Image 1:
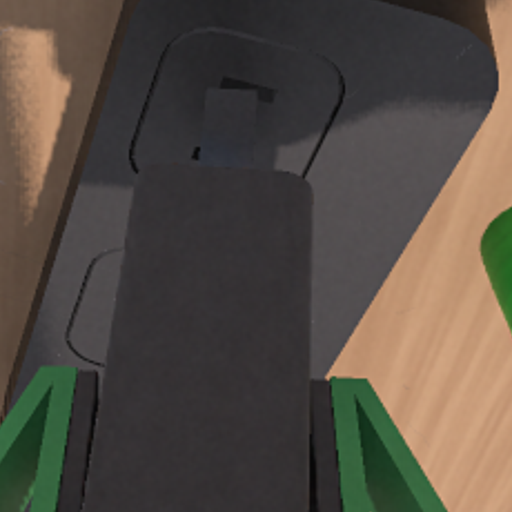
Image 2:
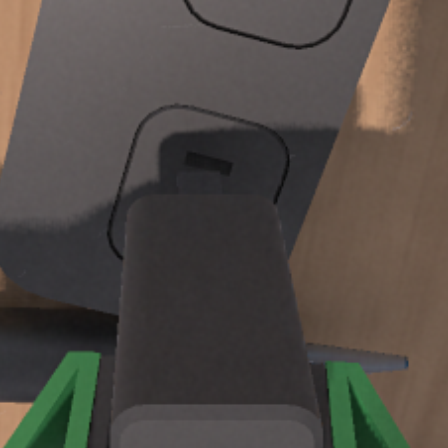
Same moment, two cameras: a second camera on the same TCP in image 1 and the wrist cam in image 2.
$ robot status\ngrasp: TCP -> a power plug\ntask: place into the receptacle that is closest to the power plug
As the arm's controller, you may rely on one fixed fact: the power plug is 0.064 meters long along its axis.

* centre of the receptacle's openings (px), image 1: (233, 125)
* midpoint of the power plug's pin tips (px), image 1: (230, 127)
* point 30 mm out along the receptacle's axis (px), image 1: (222, 303)
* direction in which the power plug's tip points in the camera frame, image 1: [0.11, -0.71, 0.70]
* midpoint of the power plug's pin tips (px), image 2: (198, 213)
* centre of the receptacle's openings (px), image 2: (196, 199)
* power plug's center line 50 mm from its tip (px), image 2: (210, 425)
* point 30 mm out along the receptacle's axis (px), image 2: (198, 315)
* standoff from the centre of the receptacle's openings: 1.9 mm
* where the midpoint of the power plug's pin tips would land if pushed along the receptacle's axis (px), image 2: (198, 206)
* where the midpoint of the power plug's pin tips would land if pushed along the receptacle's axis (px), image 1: (231, 117)

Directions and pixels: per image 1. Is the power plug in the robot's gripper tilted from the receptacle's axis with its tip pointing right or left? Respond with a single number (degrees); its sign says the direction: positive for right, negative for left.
1

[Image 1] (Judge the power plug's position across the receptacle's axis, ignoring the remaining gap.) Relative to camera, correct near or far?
Far

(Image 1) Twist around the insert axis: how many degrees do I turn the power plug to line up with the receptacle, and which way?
16°, clockwise

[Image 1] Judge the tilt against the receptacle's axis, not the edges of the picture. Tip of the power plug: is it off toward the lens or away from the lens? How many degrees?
Toward the lens, 3°

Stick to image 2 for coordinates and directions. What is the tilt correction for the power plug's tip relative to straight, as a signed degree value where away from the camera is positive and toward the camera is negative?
-3°

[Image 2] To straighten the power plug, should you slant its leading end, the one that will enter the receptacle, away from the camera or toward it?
toward
